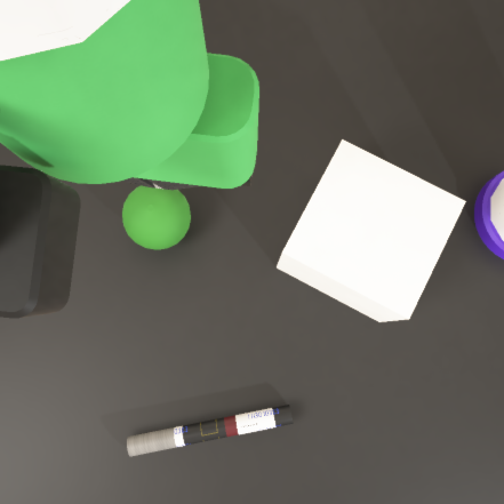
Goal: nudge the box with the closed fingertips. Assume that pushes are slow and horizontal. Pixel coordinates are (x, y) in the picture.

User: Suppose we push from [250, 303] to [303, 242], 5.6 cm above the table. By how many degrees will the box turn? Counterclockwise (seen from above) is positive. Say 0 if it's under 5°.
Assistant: -13
